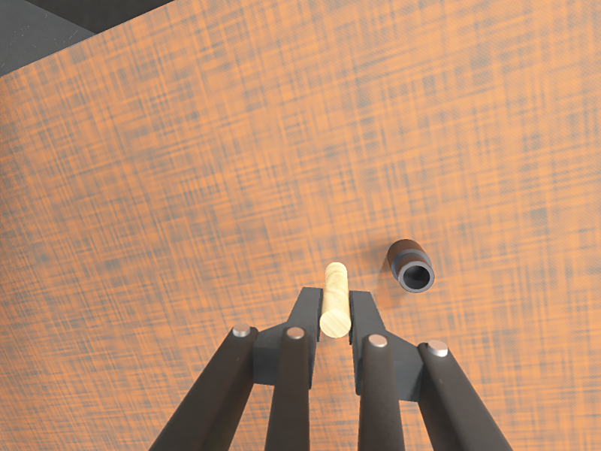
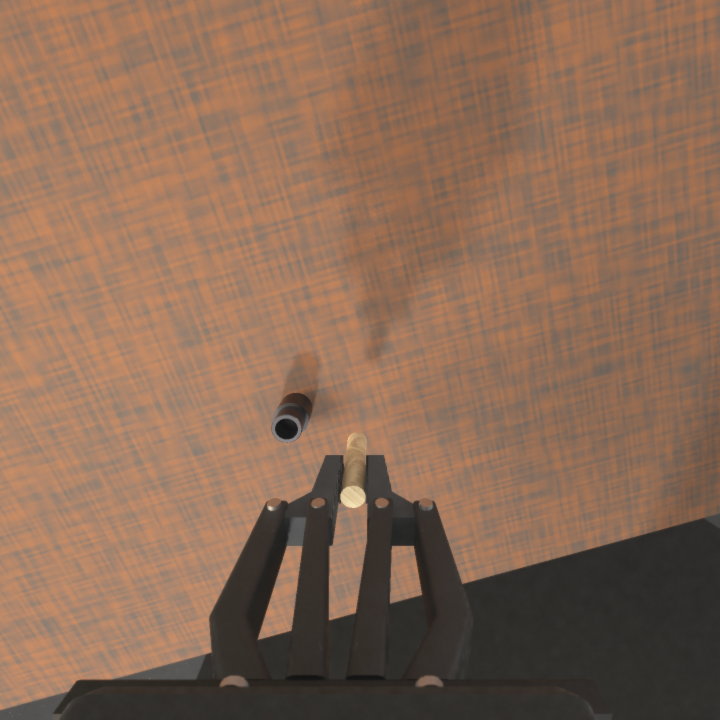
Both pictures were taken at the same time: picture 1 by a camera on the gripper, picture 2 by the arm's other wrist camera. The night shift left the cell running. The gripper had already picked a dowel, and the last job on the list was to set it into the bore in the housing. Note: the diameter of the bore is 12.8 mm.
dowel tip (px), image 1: (336, 272)
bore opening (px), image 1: (416, 277)
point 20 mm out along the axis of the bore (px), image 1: (426, 296)
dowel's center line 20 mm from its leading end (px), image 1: (335, 289)
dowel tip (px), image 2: (357, 440)
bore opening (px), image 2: (286, 429)
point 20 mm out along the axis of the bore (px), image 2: (278, 445)
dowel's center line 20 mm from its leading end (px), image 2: (355, 460)
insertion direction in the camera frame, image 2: [-0.05, -0.22, 0.97]
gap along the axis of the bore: 9.8 mm
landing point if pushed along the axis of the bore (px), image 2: (356, 433)
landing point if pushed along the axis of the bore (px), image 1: (337, 264)
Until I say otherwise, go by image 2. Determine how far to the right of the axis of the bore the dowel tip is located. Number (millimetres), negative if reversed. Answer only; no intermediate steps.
39.2
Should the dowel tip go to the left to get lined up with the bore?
yes
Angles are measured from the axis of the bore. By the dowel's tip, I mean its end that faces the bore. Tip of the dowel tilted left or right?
Right
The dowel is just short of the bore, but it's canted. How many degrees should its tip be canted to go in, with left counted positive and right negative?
+2°
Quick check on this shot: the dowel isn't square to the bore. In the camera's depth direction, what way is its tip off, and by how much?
Toward the camera, 2°
